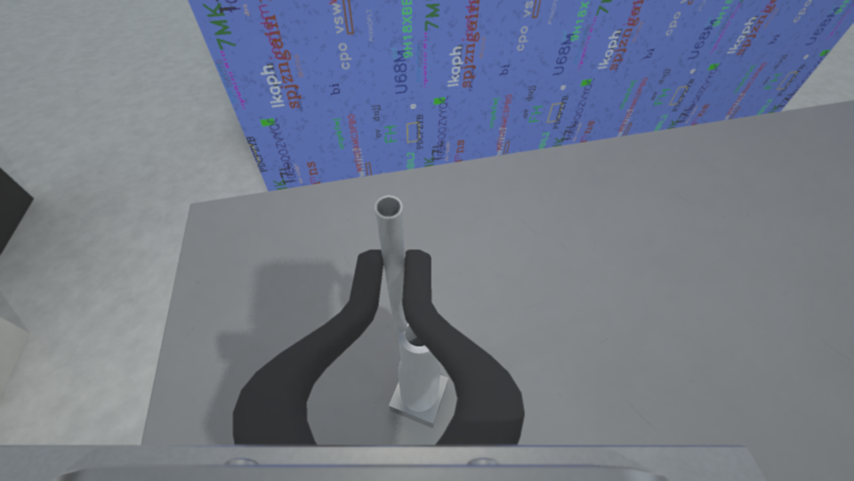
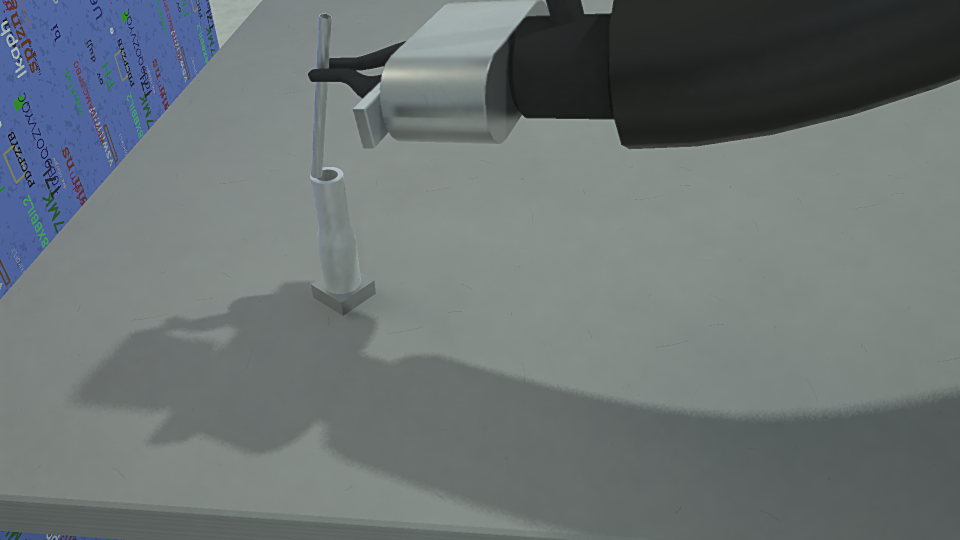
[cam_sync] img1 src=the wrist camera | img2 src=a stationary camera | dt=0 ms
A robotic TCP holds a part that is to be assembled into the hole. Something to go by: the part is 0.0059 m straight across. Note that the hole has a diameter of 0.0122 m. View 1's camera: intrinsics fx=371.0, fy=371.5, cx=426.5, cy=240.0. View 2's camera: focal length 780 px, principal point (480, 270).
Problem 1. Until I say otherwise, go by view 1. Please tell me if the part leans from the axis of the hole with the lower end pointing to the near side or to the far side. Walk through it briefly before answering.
Lower end at (400, 325)
50 mm back along its center line: (395, 279)
If it were straight, that would be at (394, 253)
The difference has a component of 24.7 px to the near side
At about 2.58 px/mm, that's 24.7 / 2.58 = 9.6 mm
Its rear end leans asin(9.6 / 50) = 11° that way, so its lower end points to the far side
So: Far side
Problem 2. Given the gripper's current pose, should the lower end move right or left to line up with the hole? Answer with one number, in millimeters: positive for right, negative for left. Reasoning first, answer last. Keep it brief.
Lower end at (400, 325), hole at (419, 333)
Gap along the axis ≈ 4.3 mm
Pushed straight in, it lands at (400, 330)
Its miss has a component of 18.2 px left
Scale that way ≈ 2.31 px/mm
Offset = 18.2 / 2.31 = 7.9 mm
So: +7.9
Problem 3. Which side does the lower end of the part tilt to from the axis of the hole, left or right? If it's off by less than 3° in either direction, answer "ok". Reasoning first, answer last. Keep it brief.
Lower end at (400, 325)
50 mm back along its center line: (395, 279)
If it were straight, that would be at (394, 253)
The difference has a component of 1.0 px right
At about 3.19 px/mm, that's 1.0 / 3.19 = 0.3 mm
Its rear end leans asin(0.3 / 50) = 0° that way
So: ok
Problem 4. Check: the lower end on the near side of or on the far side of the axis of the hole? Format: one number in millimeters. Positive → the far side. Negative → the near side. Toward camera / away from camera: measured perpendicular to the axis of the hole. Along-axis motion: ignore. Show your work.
View 1: lower end at (400, 325), hole at (419, 333)
View 2: lower end at (316, 175), hole at (326, 175)
Let g be the gap along the axis, d the offset away from view 1's camera, and s the offset to the right in view 1
s ≈ -7.9 mm
In view 1 it looks 3.1 mm out along the axis: 0.44 g + 0.9 d + 0.05 s = 3.1
In view 2 it looks 0.7 mm out along the axis: 0.86 g + 0.24 d + 0.44 s = 0.7
Solving: g = 4.4 mm, d = 1.7 mm
So: +1.7
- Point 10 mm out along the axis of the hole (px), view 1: (419, 322)
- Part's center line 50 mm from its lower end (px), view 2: (321, 92)
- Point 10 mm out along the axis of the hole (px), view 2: (324, 159)
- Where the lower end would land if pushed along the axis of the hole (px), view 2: (317, 182)
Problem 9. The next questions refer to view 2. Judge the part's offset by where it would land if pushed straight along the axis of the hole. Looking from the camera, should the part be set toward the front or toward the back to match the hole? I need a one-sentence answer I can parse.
It should be set toward the back.
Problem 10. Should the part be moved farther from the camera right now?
Yes
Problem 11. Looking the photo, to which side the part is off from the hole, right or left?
Left
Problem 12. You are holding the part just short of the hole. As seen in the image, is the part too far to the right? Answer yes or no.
No
